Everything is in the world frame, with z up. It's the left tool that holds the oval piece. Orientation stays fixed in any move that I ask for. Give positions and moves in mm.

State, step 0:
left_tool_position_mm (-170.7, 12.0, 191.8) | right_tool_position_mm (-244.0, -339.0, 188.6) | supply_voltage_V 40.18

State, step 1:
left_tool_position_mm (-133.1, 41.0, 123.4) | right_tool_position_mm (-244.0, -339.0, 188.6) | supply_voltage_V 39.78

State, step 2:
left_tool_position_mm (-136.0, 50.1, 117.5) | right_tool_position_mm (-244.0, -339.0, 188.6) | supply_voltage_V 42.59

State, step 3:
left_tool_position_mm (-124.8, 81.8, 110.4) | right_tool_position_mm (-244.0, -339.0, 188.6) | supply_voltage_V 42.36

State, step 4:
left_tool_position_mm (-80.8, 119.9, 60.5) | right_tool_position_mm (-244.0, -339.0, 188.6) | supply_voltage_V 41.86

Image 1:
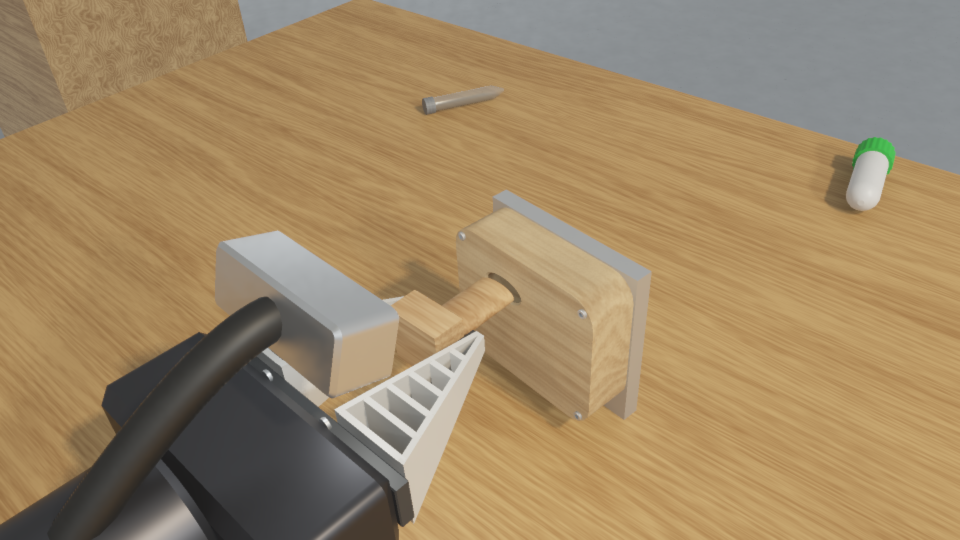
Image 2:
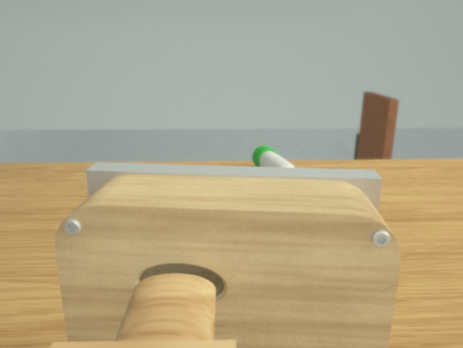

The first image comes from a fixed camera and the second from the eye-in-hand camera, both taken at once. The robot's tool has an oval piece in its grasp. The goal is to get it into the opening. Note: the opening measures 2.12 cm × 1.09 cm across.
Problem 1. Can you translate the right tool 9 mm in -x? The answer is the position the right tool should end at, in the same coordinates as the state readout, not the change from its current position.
(-253.0, -339.0, 188.6)
